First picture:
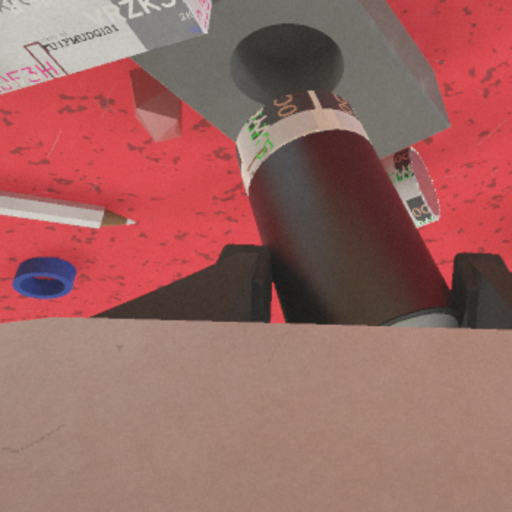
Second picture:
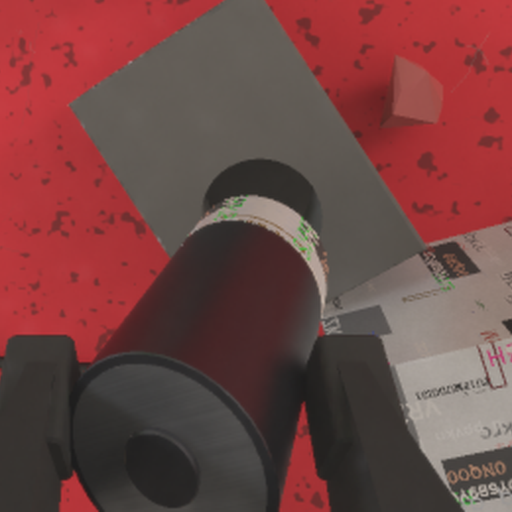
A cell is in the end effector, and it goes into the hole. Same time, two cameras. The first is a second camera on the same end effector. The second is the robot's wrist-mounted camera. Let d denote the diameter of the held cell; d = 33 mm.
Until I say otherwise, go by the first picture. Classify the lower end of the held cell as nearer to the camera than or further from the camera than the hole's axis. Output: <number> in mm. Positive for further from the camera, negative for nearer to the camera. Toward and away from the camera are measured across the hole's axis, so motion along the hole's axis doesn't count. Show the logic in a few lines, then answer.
The first picture: tip at (297, 137), hole at (288, 68)
The second picture: tip at (257, 262), hole at (261, 216)
Let g be the gap along the axis, d the offset away from the first picture's camera, and s the offset to the right in the first picture
s ≈ 2.0 mm
In the first picture it looks 18.4 mm out along the axis: 0.67 g + 0.74 d - 0.01 s = 18.4
In the second picture it looks 10.2 mm out along the axis: 0.38 g - 0.92 d - 0.11 s = 10.2
Solving: g = 27.5 mm, d = 0.0 mm
Final answer: 0.0
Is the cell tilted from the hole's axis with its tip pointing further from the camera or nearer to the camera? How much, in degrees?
Further, 2 deg
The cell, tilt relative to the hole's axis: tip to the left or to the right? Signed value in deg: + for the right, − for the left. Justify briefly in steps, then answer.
Tip at (297, 137)
50 mm back along its center line: (368, 307)
If it were straight, that would be at (305, 326)
The difference has a component of 63.6 px to the right
At about 4.96 px/mm, that's 63.6 / 4.96 = 12.8 mm
Its back end leans asin(12.8 / 50) = 15° that way, so its tip points to the left
Final answer: -15
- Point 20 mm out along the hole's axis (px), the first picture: (289, 117)
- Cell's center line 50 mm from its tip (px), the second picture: (188, 409)
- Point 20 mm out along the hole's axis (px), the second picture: (264, 248)
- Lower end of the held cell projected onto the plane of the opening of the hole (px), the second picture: (253, 216)
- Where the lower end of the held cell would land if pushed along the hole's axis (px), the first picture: (294, 68)
